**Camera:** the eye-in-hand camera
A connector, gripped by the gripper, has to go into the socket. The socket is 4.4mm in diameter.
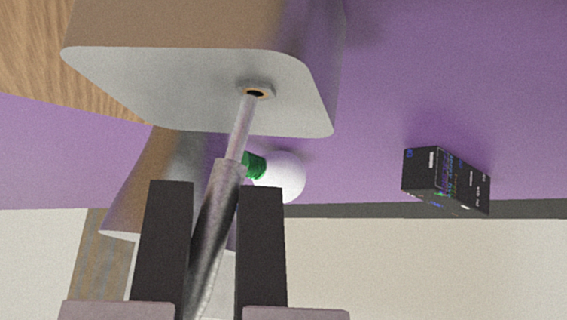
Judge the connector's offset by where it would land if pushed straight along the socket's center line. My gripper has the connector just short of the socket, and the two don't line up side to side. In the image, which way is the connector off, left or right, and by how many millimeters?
Left, 0.8 mm
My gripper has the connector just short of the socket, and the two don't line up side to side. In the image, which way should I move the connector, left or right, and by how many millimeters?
Right, 0.8 mm
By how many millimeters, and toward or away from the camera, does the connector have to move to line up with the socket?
1.3 mm toward the camera.
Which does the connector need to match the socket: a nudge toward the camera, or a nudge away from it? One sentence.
It needs a nudge toward the camera.
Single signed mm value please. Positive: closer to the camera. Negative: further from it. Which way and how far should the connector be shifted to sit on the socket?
1.3
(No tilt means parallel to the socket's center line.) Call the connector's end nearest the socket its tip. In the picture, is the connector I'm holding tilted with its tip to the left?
No
